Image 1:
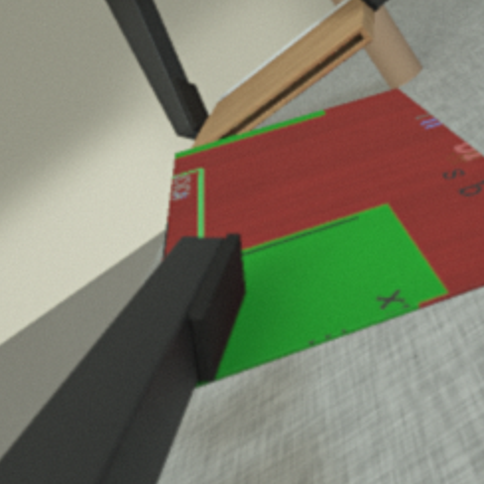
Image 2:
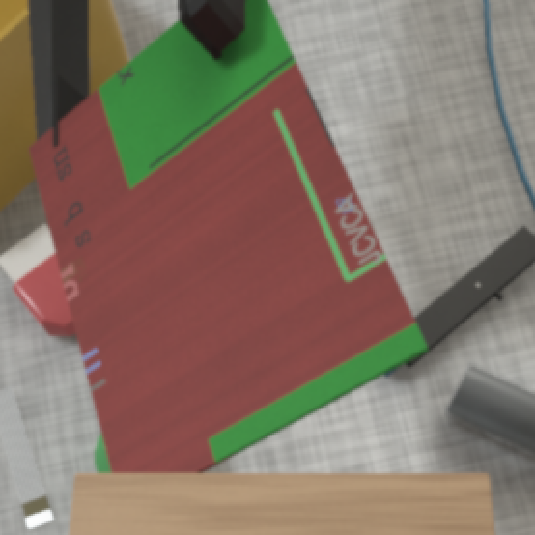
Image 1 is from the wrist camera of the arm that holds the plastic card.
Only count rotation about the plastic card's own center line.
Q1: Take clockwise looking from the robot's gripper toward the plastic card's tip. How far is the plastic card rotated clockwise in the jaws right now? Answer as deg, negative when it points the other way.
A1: -14
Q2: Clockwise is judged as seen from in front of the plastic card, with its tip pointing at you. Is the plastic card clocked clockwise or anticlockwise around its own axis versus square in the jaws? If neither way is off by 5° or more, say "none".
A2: Clockwise
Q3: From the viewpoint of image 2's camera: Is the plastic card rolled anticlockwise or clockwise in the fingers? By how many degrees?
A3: Clockwise, 14°
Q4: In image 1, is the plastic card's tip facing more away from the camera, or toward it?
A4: Away
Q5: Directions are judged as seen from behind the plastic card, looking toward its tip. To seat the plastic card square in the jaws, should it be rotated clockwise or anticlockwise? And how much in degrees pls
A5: Clockwise, 14°
